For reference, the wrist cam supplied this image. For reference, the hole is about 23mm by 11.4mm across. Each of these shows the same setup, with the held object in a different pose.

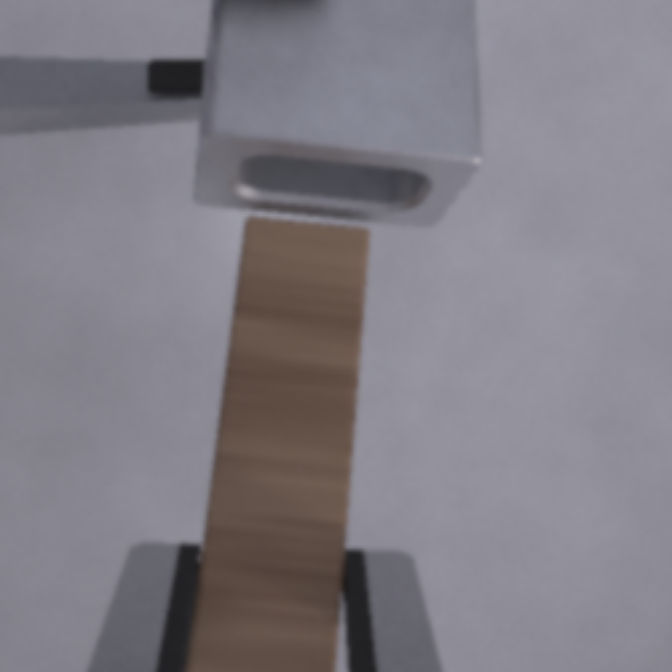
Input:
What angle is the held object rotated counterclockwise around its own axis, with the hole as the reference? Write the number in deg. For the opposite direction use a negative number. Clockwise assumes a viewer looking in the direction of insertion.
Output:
7
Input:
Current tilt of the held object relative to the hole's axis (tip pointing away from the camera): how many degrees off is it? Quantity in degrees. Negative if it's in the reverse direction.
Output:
-2
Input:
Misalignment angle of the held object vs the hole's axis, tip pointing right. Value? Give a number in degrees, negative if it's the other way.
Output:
4
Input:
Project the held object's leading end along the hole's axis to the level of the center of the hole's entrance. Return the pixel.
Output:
(307, 222)
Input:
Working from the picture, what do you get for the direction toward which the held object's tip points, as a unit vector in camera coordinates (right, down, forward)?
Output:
[0.10, -0.92, 0.37]

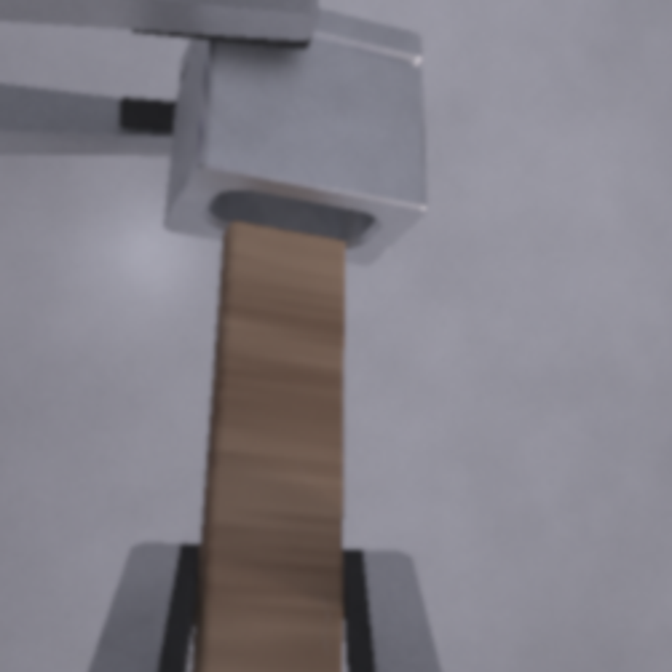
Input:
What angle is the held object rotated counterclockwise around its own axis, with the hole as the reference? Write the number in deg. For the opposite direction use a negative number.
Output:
0
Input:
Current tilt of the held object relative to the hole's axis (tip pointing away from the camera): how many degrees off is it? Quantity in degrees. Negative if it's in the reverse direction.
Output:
0
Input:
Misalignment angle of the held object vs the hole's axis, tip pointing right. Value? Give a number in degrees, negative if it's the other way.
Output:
0
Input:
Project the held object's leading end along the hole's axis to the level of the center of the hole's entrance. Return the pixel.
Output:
(285, 219)
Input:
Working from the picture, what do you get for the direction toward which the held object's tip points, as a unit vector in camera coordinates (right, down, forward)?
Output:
[0.03, -0.88, 0.47]

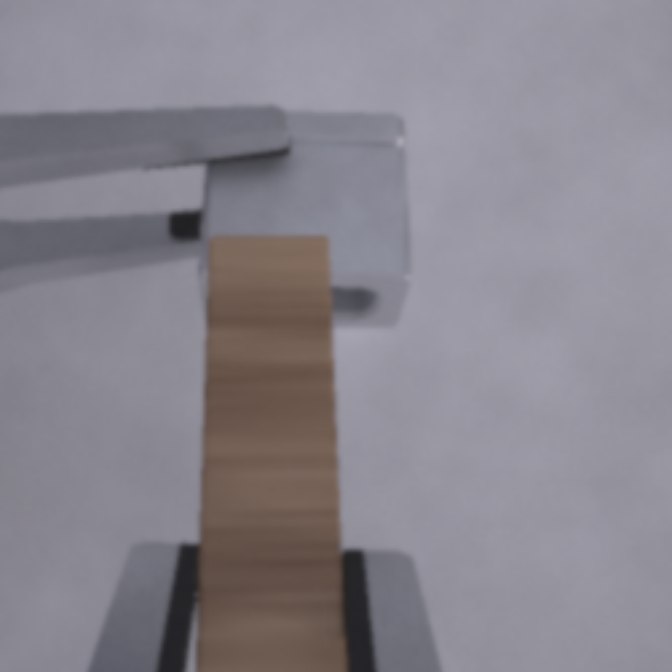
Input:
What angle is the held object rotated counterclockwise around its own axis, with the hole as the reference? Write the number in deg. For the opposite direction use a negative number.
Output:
1
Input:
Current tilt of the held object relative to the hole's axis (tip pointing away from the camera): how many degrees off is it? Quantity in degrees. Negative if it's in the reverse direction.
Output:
2
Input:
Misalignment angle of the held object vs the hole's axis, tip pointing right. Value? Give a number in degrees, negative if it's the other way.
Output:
-2
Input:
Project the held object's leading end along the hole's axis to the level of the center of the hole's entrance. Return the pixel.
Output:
(269, 240)
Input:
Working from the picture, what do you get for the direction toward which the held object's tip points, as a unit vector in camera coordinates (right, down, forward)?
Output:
[-0.02, -0.86, 0.51]

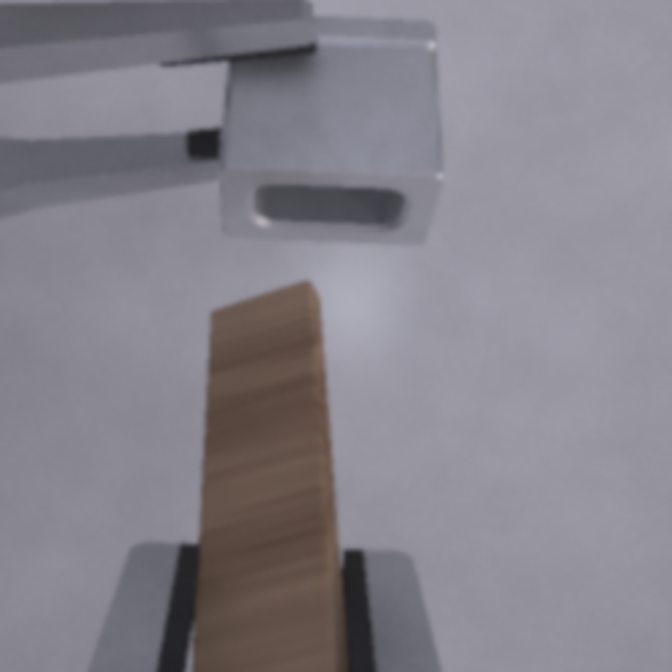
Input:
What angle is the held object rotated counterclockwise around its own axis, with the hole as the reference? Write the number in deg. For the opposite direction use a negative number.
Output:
24
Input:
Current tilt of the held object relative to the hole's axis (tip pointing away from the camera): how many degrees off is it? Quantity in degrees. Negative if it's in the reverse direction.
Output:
21
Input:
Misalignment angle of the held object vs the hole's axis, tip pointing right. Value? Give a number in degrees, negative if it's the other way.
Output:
-3
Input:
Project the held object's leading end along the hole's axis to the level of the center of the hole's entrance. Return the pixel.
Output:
(268, 234)
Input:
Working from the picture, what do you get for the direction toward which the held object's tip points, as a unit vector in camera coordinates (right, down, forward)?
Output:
[-0.04, -0.60, 0.80]

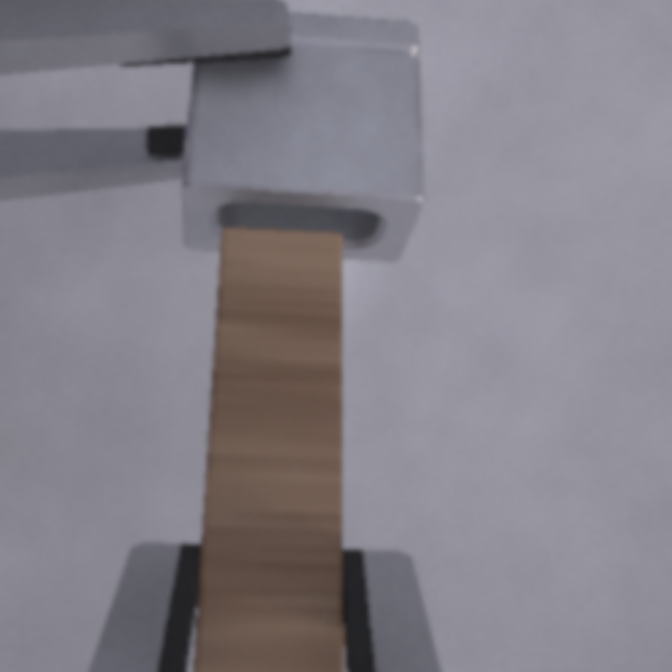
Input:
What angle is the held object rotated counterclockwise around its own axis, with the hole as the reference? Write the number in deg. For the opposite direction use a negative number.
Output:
1
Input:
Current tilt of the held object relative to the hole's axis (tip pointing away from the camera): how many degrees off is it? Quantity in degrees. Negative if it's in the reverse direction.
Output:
0
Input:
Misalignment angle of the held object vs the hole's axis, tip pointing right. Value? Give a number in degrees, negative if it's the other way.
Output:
0
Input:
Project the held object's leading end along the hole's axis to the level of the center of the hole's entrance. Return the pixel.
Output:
(282, 218)
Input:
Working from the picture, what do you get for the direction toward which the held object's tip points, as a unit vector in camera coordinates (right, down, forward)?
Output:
[0.02, -0.88, 0.47]

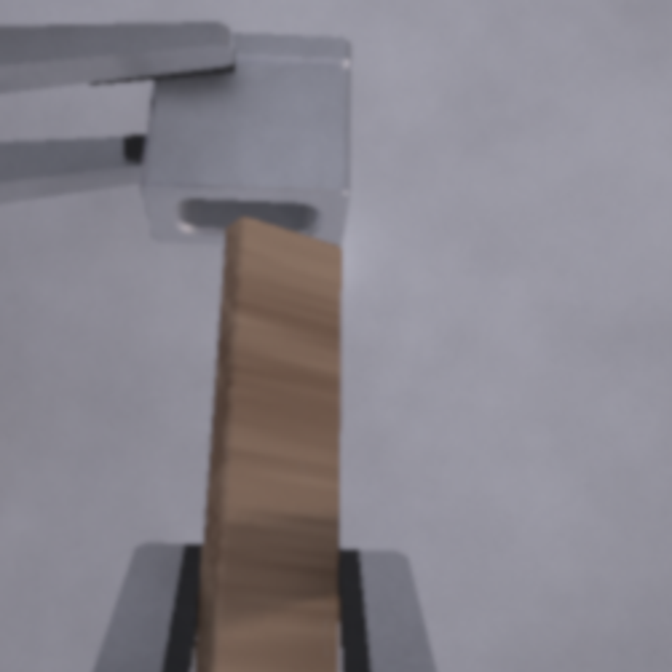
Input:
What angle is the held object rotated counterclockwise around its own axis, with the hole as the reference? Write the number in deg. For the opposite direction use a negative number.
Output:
-31
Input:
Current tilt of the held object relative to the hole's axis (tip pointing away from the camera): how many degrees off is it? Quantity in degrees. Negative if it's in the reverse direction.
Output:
0
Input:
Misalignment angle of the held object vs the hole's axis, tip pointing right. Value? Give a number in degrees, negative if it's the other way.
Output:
0
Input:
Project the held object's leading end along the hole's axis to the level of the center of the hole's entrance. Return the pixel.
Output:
(288, 155)
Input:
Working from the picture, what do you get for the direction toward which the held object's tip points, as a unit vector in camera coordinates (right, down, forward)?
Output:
[0.03, -0.88, 0.47]

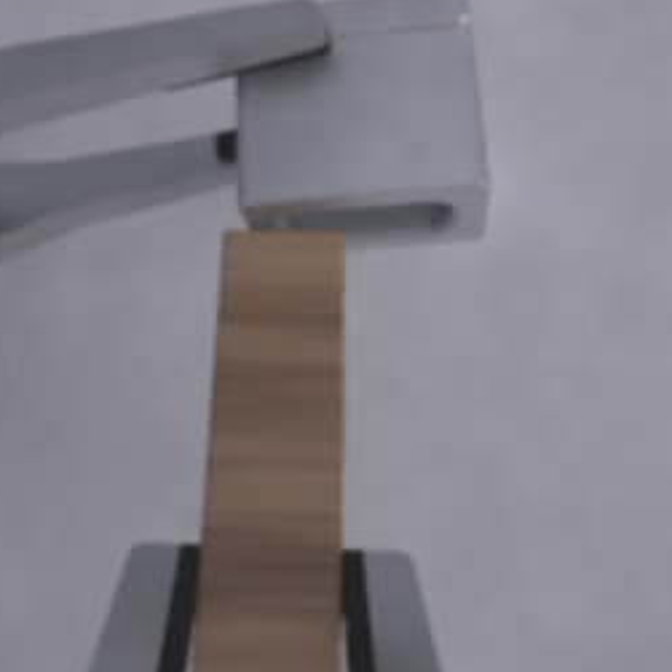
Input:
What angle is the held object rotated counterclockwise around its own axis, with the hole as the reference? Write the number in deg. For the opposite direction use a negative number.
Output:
-5
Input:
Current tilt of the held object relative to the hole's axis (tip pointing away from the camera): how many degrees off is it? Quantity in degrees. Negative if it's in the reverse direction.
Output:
5
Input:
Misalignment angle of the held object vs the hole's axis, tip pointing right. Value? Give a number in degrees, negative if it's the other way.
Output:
4
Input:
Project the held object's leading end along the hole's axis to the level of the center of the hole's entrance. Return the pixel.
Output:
(284, 231)
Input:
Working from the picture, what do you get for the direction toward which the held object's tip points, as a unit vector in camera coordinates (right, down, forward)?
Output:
[0.03, -0.88, 0.47]

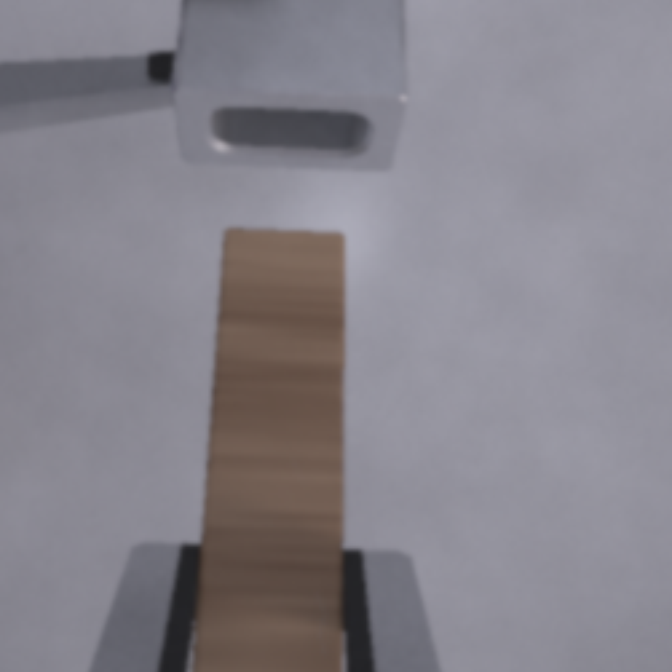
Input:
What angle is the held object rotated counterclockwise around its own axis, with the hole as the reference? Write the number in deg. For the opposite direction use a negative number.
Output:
0
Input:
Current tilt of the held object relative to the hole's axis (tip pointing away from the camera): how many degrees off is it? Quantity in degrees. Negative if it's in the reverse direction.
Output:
0
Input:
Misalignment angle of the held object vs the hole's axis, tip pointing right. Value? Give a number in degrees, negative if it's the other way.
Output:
0
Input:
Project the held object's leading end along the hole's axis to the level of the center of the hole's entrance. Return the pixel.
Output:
(288, 133)
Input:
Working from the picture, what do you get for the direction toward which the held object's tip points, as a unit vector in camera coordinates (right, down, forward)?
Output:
[0.03, -0.88, 0.47]
